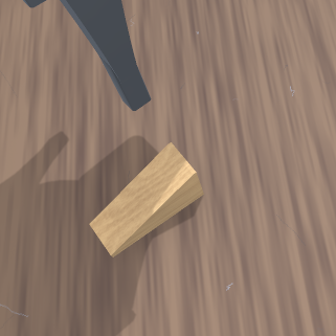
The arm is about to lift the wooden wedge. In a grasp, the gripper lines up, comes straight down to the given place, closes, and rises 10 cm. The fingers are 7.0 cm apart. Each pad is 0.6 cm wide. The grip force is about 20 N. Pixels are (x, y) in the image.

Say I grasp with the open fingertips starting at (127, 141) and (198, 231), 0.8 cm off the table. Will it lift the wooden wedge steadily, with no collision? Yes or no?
Yes
